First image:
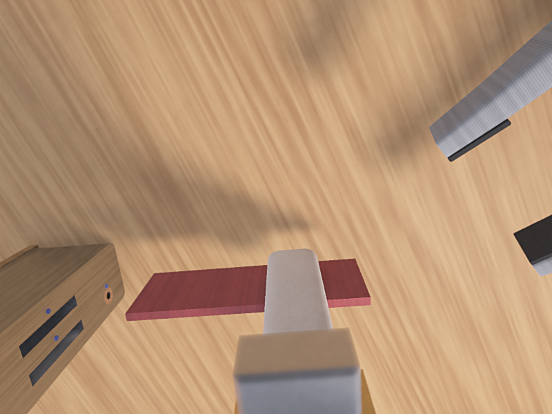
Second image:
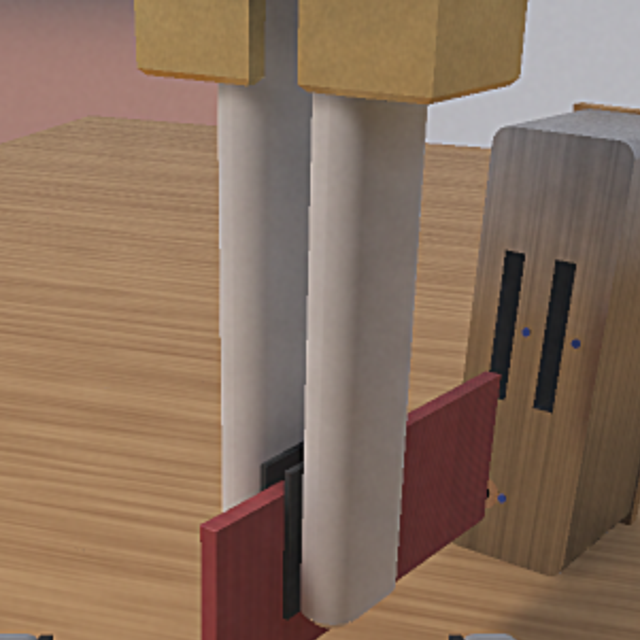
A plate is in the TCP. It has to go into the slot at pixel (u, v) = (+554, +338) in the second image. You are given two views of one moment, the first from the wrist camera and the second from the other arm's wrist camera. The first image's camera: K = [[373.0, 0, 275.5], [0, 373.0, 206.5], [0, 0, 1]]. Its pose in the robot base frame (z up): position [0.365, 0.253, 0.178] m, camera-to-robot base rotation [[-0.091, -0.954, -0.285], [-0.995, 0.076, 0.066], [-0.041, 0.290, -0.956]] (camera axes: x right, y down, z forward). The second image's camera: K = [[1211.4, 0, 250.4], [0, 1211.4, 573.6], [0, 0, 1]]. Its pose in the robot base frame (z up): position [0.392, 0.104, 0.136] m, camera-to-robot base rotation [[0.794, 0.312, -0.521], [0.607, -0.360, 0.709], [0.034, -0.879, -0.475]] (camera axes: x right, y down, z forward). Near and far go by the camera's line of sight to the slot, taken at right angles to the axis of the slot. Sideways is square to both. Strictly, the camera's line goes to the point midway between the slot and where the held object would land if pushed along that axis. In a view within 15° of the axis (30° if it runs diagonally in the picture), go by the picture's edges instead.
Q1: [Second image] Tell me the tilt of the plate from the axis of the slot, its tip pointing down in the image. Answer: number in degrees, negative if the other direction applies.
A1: -1
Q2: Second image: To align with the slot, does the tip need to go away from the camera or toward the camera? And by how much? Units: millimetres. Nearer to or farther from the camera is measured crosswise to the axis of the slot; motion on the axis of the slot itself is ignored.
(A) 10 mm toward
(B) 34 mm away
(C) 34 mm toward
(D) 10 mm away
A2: A
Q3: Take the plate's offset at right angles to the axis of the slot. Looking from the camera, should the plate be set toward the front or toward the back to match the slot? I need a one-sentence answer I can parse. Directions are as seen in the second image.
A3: It should be set toward the front.
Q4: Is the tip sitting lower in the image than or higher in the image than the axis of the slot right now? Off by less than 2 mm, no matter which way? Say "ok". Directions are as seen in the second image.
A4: lower
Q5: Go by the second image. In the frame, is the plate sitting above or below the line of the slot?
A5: Below
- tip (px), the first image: (141, 294)
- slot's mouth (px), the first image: (51, 323)
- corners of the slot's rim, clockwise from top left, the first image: (18, 346), (74, 294), (77, 304), (22, 358)
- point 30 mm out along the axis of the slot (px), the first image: (127, 318)
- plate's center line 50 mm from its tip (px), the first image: (259, 286)
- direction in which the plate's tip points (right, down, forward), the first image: [-1.00, 0.08, 0.06]
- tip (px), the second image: (485, 446)
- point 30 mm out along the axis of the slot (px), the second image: (490, 371)
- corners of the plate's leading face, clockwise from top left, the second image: (486, 370), (501, 374), (484, 518), (470, 514)
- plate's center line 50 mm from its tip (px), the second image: (355, 528)
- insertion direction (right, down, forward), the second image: [0.61, -0.36, 0.71]
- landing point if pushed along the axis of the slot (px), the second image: (545, 410)
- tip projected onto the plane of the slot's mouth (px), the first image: (75, 299)
